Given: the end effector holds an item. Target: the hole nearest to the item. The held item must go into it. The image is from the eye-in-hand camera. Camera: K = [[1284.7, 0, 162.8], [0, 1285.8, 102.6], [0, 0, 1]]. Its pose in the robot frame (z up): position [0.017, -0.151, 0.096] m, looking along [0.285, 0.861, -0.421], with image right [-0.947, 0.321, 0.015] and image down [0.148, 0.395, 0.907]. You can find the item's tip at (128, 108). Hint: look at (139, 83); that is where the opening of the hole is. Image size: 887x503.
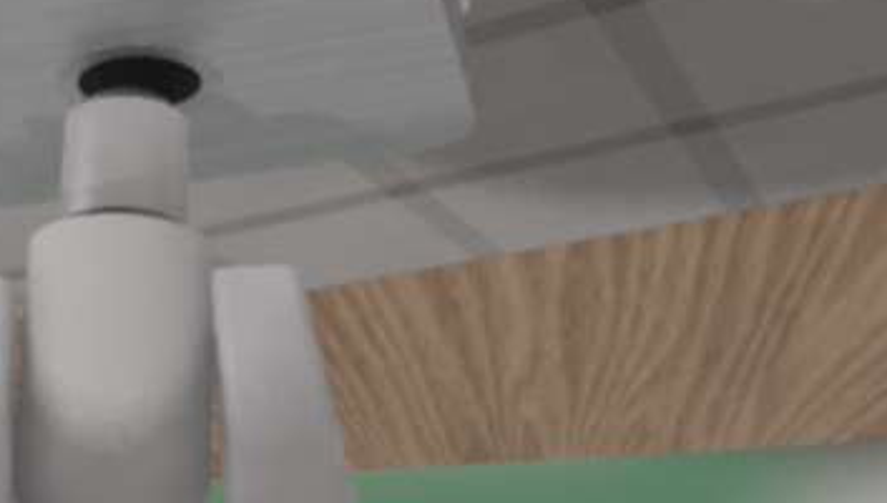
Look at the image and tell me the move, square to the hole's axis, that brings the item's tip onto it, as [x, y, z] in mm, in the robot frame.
[-1.2, 0.0, 0.0]
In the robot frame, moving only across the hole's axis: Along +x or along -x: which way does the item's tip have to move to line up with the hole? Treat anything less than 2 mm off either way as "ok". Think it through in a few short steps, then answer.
Move right ≈ 1.1 mm, along [-0.94, 0.34, 0.00]
Move to the far side ≈ -0.4 mm, along [0.34, 0.94, 0.00]
x: 1.1 × -0.94 + -0.4 × 0.34 = -1.2 mm
So: ok
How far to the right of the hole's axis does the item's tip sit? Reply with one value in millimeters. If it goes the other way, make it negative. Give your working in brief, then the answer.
Leading end at (128, 108), hole at (139, 83)
Gap along the axis ≈ 2.4 mm
Pushed straight in, it lands at (127, 85)
Its miss has a component of 11.9 px left
Scale that way ≈ 10.63 px/mm
Offset = 11.9 / 10.63 = 1.1 mm
So: -1.1
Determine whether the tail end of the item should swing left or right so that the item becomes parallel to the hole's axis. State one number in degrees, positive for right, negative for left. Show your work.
Leading end at (128, 108)
30 mm back along its center line: (113, 431)
If it were straight, that would be at (129, 435)
The difference has a component of 15.9 px left
At about 12.04 px/mm, that's 15.9 / 12.04 = 1.3 mm
Its tail end leans asin(1.3 / 30) = 2° that way, so its leading end points right
So: 2
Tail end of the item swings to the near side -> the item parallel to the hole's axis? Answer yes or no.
No
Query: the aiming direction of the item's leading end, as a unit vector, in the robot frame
[-0.03, 0.06, -1.00]
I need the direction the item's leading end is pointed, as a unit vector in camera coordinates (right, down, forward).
[0.03, -0.89, 0.46]
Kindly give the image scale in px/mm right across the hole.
10.6
